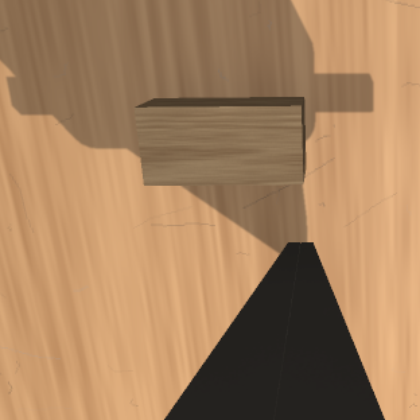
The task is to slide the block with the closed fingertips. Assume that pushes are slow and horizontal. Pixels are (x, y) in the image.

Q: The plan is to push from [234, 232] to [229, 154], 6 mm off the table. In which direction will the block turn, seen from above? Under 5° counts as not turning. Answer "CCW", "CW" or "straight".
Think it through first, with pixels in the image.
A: In the image, it goes mostly up.
The center of mass is at [226, 140].
The push's line passes through the center of mass.
Pushing up, through the center of mass, slides it with almost no turn.
Answer: straight
